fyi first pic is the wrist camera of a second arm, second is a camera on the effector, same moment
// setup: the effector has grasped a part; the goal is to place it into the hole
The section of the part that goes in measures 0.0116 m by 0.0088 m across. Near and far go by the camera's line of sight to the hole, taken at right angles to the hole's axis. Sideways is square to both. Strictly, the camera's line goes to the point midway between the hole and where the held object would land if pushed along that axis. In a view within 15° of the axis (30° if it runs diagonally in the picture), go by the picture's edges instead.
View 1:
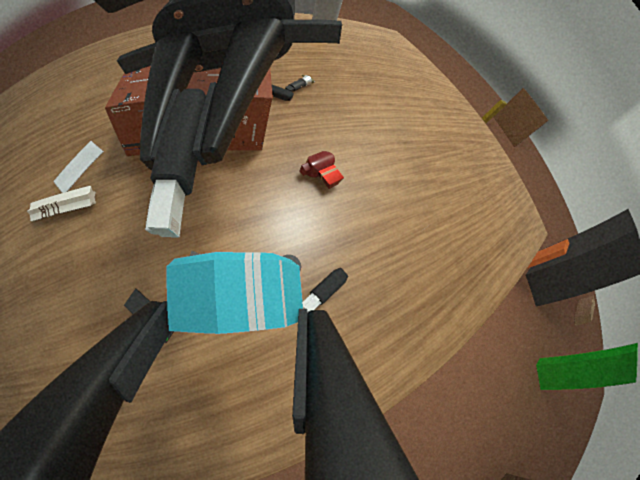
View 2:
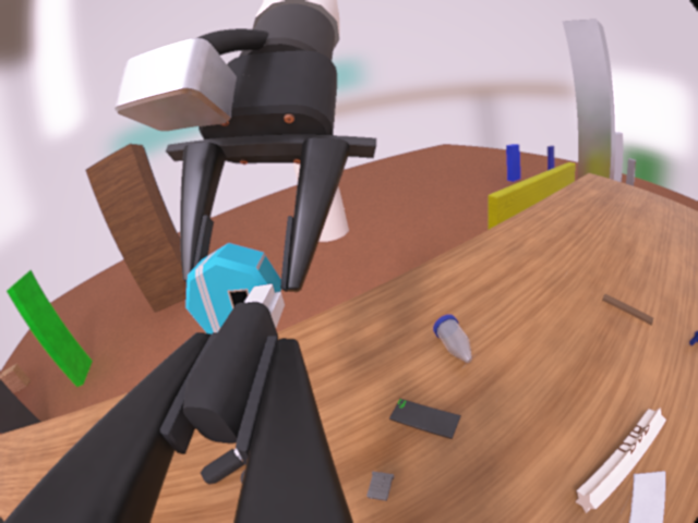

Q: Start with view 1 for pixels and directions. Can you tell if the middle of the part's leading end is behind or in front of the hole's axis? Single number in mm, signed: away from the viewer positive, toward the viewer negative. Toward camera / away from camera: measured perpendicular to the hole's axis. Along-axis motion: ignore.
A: -1
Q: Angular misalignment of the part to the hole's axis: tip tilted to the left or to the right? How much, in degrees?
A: Left, 4.4°
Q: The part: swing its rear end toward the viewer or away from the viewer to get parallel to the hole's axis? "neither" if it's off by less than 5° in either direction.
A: neither
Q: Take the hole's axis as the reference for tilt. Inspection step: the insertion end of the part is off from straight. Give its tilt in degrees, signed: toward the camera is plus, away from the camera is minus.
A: -3.0°
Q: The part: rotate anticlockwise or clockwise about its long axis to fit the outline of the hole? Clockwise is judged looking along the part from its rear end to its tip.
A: Clockwise
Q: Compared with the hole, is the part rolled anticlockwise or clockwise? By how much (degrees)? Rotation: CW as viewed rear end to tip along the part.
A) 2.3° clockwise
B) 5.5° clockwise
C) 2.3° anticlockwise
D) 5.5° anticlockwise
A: D
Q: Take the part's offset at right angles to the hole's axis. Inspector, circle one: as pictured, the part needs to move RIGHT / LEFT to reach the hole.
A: Right
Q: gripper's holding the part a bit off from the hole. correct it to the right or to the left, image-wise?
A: to the right
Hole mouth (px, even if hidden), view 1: (211, 264)
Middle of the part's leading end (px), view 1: (164, 233)
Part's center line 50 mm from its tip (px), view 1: (193, 103)
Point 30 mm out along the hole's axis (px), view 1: (212, 175)
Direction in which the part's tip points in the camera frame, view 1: [0.00, 0.98, -0.20]
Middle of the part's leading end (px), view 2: (267, 300)
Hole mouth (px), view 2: (241, 304)
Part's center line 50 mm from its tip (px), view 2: (214, 417)
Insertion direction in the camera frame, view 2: [-0.08, -0.38, 0.92]
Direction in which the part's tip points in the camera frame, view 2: [0.01, -0.37, 0.93]
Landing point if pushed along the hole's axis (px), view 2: (271, 288)
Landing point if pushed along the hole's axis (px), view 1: (163, 263)
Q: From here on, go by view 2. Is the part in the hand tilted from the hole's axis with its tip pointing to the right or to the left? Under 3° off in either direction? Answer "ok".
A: Right
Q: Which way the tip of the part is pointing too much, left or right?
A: It points too much to the right.
